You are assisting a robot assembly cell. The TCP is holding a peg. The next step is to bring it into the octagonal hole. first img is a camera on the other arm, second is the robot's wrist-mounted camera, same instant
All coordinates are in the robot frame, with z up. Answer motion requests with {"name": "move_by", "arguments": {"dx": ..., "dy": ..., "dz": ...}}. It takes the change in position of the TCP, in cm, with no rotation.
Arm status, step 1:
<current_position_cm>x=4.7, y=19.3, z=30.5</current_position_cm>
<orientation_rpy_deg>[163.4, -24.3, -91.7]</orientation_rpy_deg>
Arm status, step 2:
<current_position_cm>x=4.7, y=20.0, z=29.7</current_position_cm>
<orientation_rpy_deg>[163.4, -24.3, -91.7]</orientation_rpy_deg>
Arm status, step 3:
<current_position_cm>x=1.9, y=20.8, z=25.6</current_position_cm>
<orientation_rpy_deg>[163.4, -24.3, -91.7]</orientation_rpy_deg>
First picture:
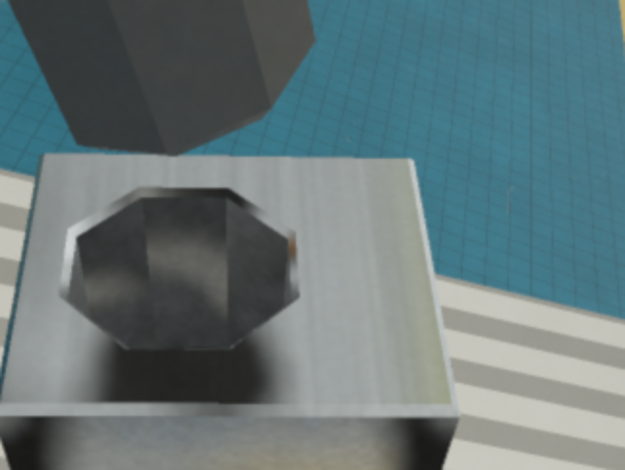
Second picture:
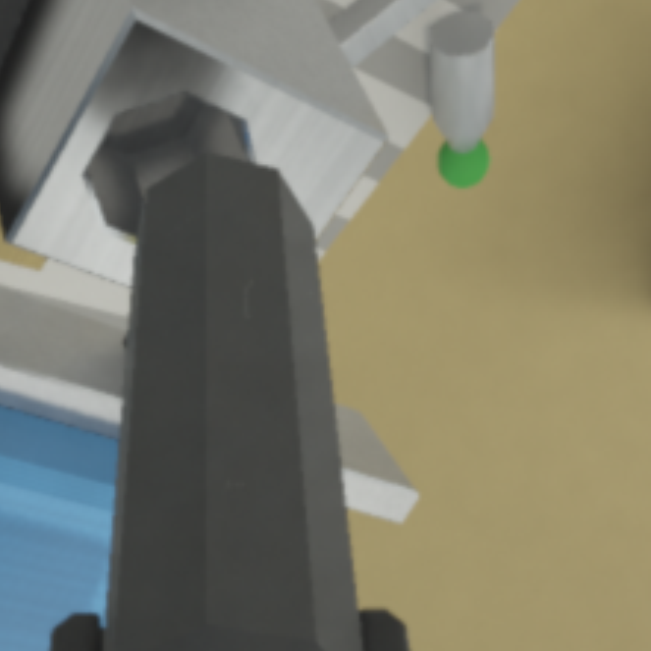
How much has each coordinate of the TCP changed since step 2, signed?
x=-2.8, y=0.8, z=-4.1

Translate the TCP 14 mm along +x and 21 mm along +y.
{"name": "move_by", "arguments": {"dx": 1.4, "dy": 2.1, "dz": 0.0}}
